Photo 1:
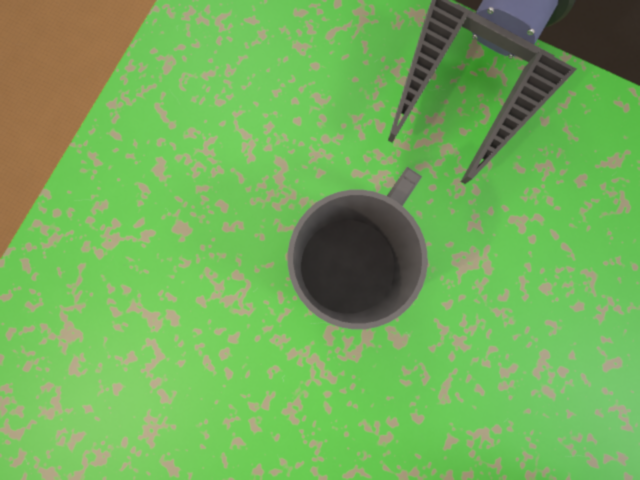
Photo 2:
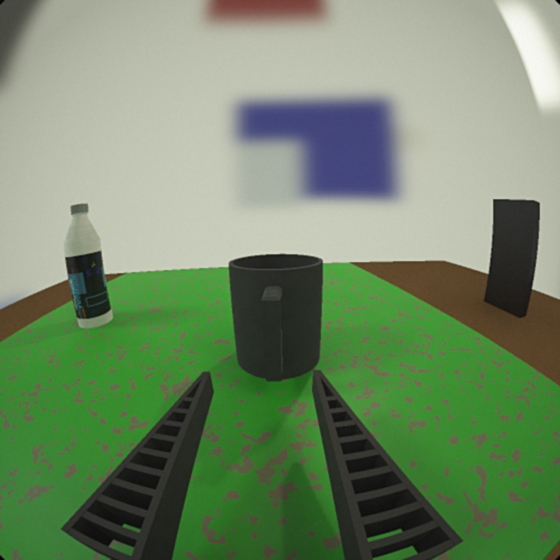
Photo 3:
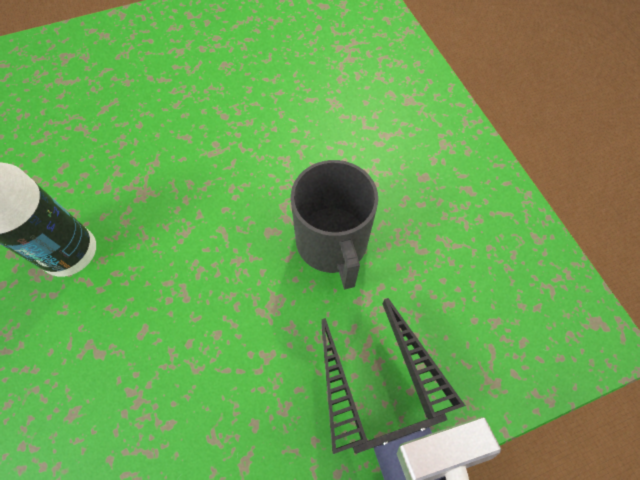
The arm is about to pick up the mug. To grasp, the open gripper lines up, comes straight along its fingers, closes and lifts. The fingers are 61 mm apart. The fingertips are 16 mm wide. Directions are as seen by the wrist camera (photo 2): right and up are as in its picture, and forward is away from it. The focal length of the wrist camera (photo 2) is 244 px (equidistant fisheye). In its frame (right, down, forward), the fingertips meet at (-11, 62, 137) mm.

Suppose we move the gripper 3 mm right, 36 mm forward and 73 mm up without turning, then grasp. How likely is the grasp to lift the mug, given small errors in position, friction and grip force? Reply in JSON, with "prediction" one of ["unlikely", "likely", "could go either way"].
{"prediction": "unlikely"}

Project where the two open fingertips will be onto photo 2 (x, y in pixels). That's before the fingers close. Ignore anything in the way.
(225, 265) and (310, 263)

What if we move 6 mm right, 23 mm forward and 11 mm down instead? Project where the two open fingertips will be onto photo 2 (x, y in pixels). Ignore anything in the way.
(230, 383) and (316, 381)

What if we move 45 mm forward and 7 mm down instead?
(227, 368) and (304, 366)

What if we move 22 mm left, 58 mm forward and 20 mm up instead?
(203, 330) and (276, 329)

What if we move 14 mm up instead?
(210, 360) and (313, 358)
